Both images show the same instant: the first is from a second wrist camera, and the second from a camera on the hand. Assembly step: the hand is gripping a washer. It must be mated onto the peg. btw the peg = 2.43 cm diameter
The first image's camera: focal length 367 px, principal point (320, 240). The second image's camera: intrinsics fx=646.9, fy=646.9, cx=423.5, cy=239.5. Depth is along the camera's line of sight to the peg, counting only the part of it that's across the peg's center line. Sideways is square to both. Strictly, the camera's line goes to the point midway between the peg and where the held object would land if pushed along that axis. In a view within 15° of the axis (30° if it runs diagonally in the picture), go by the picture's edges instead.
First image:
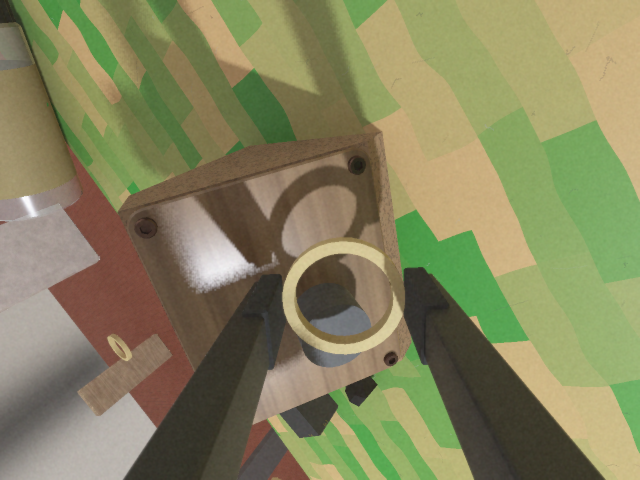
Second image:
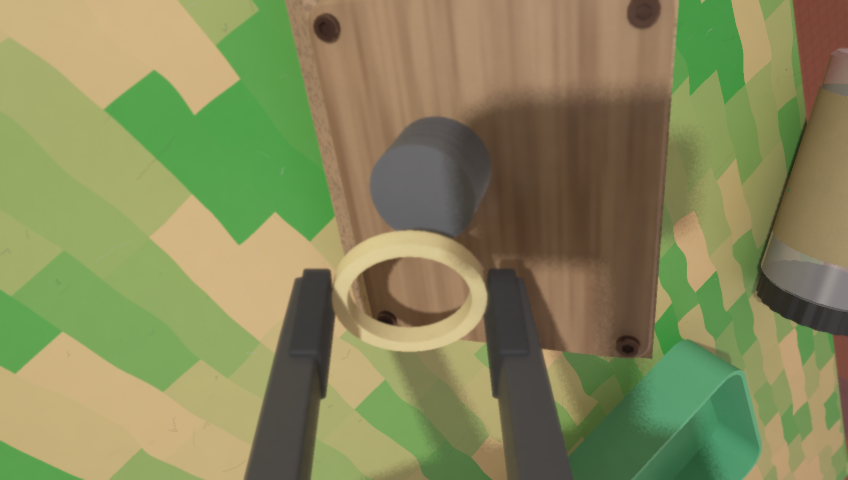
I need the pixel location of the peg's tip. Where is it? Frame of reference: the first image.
(337, 336)

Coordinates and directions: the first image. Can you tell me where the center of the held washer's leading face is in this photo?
(343, 293)

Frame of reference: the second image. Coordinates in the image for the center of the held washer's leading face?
(409, 287)

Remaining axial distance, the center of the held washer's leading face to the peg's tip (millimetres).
7 mm

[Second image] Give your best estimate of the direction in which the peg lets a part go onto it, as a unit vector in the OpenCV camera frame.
[0.31, -0.53, 0.79]

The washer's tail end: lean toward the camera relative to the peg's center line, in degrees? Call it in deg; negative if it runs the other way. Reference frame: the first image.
14.4

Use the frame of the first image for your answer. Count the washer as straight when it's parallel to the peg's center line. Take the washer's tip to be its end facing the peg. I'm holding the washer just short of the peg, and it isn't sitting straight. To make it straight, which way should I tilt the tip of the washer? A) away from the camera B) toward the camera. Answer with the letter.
B

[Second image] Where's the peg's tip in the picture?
(421, 195)

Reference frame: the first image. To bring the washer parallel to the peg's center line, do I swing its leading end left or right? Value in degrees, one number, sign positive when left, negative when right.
14.0

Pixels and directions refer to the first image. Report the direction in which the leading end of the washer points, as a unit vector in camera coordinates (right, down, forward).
[0.04, -0.27, 0.96]

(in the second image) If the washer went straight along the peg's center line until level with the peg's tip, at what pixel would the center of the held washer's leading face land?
(419, 269)

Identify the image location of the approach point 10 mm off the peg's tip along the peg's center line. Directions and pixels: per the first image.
(348, 355)

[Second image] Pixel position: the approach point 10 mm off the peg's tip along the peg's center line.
(406, 219)

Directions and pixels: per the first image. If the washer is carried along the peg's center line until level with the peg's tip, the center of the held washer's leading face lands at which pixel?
(335, 282)

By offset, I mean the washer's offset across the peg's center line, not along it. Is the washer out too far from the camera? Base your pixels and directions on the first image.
No

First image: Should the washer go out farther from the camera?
Yes

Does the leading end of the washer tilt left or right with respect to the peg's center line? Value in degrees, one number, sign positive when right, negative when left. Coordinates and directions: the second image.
-20.0

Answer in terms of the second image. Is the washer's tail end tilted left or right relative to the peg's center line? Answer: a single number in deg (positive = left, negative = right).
-20.0
